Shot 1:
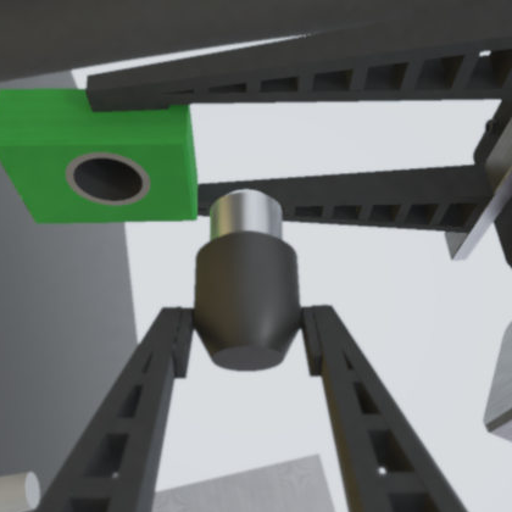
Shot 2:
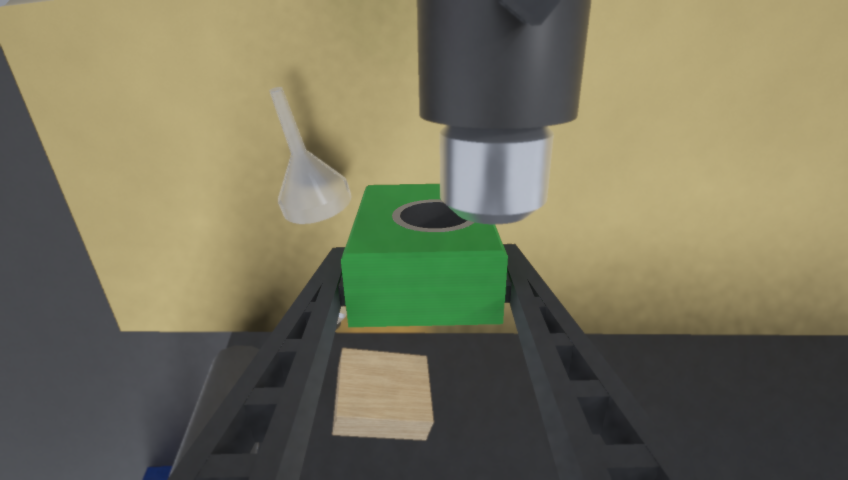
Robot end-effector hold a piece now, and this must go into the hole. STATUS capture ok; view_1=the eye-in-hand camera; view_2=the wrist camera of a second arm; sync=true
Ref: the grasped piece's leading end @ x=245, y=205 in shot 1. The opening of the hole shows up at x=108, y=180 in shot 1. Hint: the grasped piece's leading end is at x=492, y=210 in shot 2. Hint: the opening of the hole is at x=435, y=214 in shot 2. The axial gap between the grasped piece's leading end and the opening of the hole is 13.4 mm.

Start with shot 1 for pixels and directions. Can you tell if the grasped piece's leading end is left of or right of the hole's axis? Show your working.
Tip at x=245, y=205, hole at x=108, y=180
Gap along the axis ≈ 13.4 mm
Pushed straight in, it lands at x=244, y=157
Its miss has a component of 134.7 px right
Scale that way ≈ 4.34 px/mm
Offset = 134.7 / 4.34 = 31.0 mm
Answer: Right

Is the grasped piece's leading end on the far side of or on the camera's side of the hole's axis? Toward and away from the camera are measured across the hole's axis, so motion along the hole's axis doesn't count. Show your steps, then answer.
Shot 1: tip at x=245, y=205, hole at x=108, y=180
Shot 2: tip at x=492, y=210, hole at x=435, y=214
Let g be the gap along the axis, d the offset away from shot 1's camera, and s the offset to the right in shot 1
s ≈ 31.0 mm
In shot 1 it looks 0.7 mm out along the axis: 0.79 g + 0.61 d - 0.09 s = 0.7
In shot 2 it looks 8.5 mm across the axis (right is positive): -0.99 d - 0.11 s = 8.5
Solving: g = 13.7 mm, d = -12.0 mm
Answer: Camera's side

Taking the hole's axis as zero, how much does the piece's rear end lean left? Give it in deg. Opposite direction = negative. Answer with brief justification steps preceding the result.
Tip at x=245, y=205
30 mm back along its center line: x=247, y=332
If it were straight, that would be at x=249, y=332
The difference has a component of 2.4 px left
At about 5.15 px/mm, that's 2.4 / 5.15 = 0.5 mm
Its rear end leans asin(0.5 / 30) = 1° that way, so its tip points right
Answer: 1
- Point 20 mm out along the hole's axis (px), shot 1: x=100, y=252
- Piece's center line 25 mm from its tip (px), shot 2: x=500, y=24
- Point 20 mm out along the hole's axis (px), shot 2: x=434, y=124
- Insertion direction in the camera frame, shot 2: [0.01, 0.90, 0.43]
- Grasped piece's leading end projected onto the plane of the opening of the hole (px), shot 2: x=488, y=288
